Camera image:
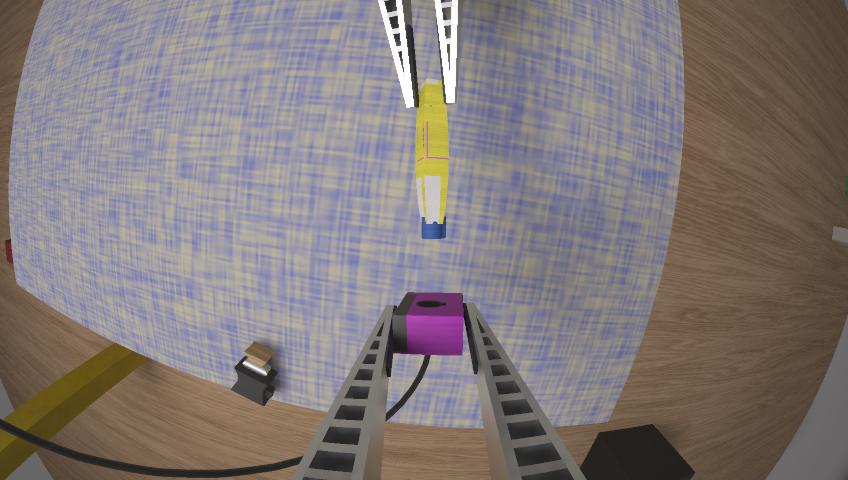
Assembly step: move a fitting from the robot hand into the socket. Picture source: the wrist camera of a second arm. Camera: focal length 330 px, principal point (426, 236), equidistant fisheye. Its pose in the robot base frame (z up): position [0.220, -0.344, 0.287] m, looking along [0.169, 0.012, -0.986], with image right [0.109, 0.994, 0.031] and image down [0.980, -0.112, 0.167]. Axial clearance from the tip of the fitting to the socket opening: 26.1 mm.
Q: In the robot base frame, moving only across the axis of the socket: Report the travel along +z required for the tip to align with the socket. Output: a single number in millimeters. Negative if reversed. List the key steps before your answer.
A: Move right ≈ -1.0 mm, along [0.10, 0.99, 0.04]
Move farther from the camera ≈ -9.7 mm, along [0.10, 0.03, -0.99]
z: -1.0 × 0.04 + -9.7 × -0.99 = 9.6 mm
So: 9.6
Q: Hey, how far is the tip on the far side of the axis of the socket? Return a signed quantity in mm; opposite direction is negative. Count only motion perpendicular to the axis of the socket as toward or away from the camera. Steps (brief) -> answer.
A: Tip at (431, 238), socket at (429, 303)
Gap along the axis ≈ 26.1 mm
Pushed straight in, it lands at (432, 297)
Its miss has a component of 5.9 px farther from the camera
Scale that way ≈ 0.61 px/mm
Offset = 5.9 / 0.61 = 9.7 mm
So: 9.7
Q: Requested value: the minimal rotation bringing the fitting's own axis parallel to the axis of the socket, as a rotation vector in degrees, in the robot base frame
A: [0, 0, 0]
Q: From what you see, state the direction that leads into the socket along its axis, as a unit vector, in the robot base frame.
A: [0.99, -0.11, 0.10]
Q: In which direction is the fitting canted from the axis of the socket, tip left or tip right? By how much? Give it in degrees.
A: 0°
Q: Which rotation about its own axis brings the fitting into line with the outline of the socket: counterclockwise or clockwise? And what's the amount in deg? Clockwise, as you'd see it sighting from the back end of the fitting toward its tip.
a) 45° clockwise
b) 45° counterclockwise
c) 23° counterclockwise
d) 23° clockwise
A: d
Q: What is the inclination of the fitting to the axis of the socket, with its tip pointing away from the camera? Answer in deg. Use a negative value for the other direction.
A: 0
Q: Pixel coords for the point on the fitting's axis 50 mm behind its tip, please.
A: (431, 123)
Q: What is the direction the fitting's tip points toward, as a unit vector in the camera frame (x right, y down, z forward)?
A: [0.00, 1.00, 0.07]
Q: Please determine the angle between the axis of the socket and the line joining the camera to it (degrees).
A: 74°
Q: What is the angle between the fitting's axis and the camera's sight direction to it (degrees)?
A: 86°
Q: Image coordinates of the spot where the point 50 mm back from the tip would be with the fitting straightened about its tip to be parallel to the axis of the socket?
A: (431, 123)
